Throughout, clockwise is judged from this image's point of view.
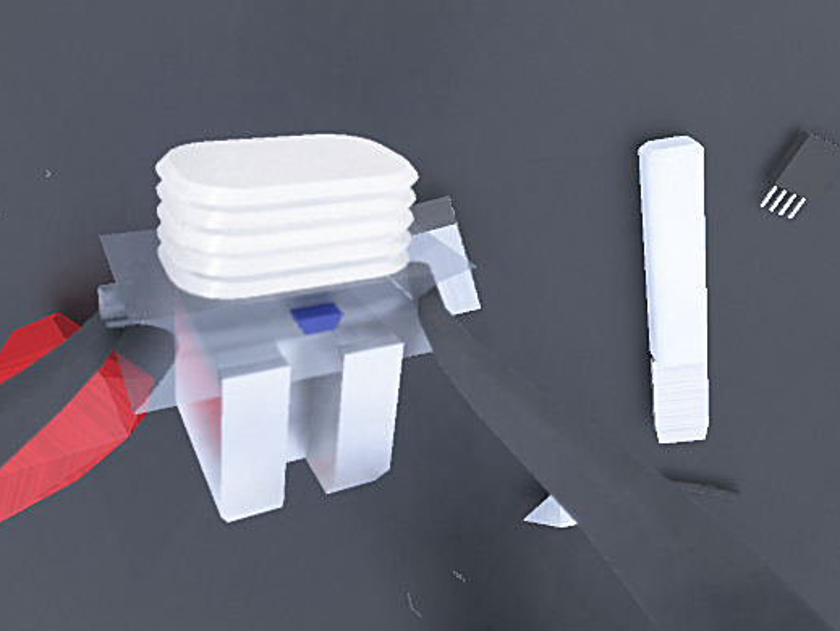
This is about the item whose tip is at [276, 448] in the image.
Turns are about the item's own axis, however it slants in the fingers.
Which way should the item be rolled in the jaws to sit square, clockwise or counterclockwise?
clockwise
